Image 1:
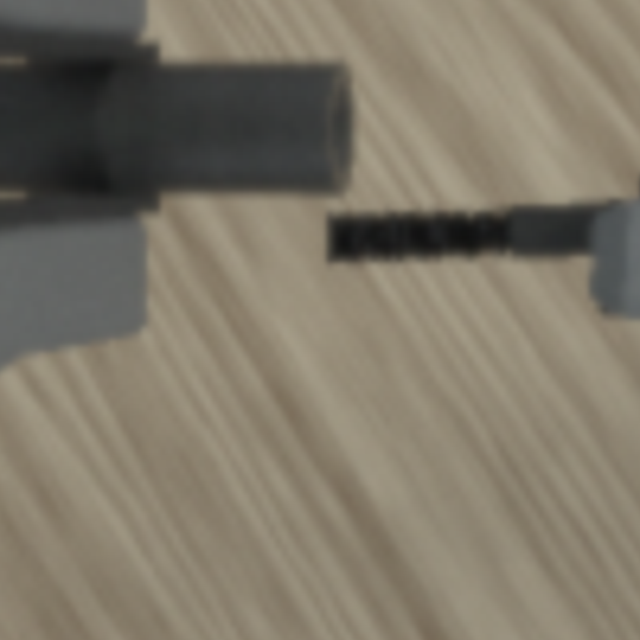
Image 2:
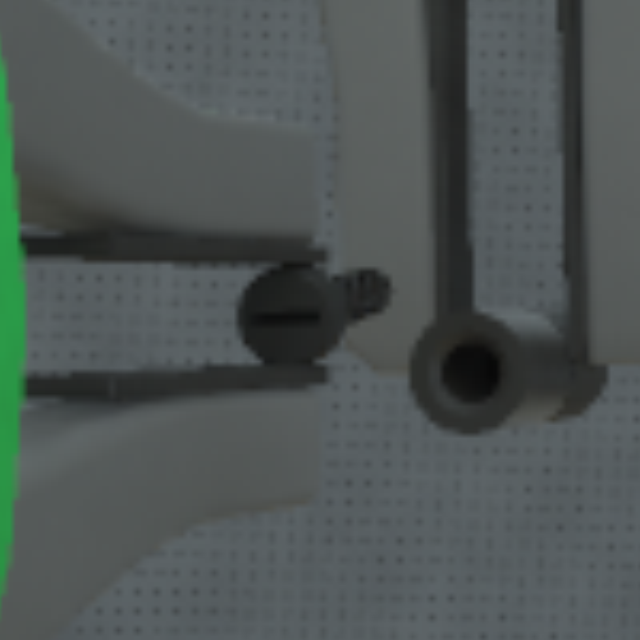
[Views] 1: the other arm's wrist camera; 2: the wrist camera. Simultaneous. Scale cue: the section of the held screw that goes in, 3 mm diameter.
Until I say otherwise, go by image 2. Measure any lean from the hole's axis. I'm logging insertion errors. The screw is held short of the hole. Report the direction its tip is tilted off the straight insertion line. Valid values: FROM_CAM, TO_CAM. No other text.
FROM_CAM

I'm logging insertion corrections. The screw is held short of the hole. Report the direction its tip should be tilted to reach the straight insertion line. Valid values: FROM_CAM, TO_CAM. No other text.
TO_CAM

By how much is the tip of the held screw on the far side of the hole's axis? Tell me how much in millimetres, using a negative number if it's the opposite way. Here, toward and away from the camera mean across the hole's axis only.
6.0

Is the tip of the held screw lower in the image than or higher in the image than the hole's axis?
Higher

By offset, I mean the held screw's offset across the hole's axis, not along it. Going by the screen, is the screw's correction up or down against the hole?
The correction is down on the screen.

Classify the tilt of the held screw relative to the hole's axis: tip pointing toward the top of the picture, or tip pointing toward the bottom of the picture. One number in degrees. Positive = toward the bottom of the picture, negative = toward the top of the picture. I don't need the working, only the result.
-5

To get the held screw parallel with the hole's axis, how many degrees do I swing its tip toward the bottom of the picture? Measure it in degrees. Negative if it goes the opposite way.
5
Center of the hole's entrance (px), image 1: (342, 129)
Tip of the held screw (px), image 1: (328, 238)
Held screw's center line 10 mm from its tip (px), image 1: (513, 232)
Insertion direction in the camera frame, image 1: [-0.98, 0.00, 0.20]
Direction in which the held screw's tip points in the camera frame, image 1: [-0.99, 0.04, 0.12]
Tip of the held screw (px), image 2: (369, 291)
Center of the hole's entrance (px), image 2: (468, 373)
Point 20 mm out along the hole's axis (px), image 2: (375, 380)
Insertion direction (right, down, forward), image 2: [0.28, -0.02, 0.96]
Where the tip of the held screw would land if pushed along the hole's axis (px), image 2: (371, 291)
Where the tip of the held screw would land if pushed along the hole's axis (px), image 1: (323, 238)

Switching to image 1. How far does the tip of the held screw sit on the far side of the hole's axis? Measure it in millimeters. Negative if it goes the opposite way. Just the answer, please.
-5.2
